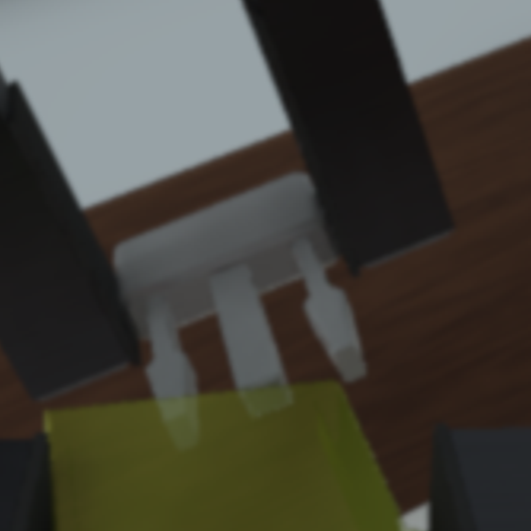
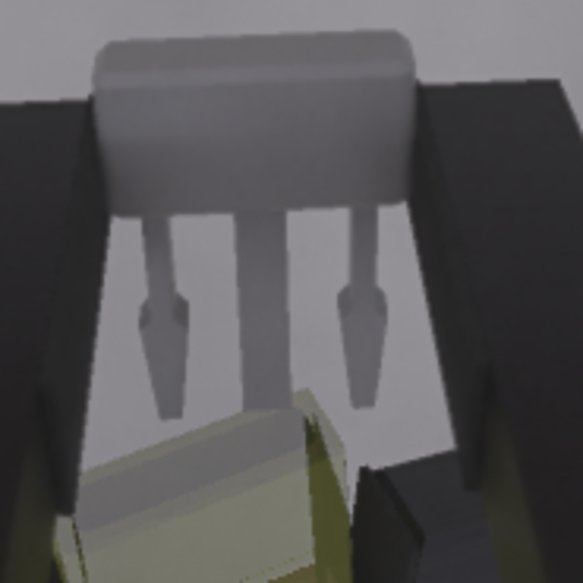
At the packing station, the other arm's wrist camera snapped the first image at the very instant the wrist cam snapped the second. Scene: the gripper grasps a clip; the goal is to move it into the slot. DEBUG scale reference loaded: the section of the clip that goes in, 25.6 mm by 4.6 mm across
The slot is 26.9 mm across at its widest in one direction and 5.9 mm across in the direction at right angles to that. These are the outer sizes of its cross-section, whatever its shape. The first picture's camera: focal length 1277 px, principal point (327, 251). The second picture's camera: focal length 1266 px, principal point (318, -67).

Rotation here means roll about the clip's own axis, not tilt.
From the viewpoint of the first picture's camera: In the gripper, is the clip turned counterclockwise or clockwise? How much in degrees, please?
0.0°
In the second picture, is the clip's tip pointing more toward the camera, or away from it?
away
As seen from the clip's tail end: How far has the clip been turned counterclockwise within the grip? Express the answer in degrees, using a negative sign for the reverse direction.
0.0
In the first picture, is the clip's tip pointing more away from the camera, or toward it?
toward
